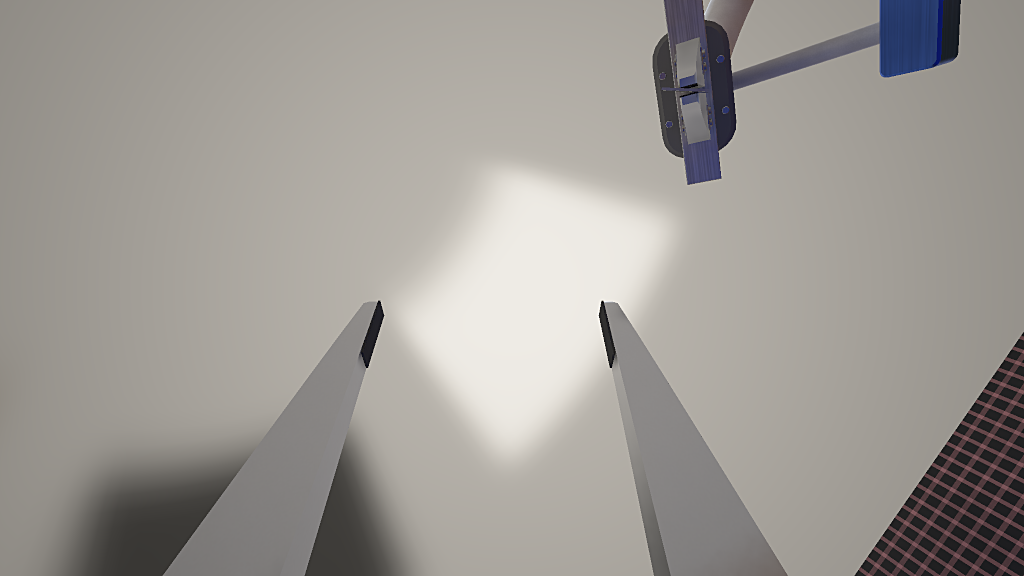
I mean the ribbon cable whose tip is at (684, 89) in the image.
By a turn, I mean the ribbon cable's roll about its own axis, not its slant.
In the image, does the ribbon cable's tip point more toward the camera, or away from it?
Toward
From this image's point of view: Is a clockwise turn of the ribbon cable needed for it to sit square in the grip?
No
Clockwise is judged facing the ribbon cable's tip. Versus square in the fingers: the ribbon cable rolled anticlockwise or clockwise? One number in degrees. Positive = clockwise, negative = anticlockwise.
18
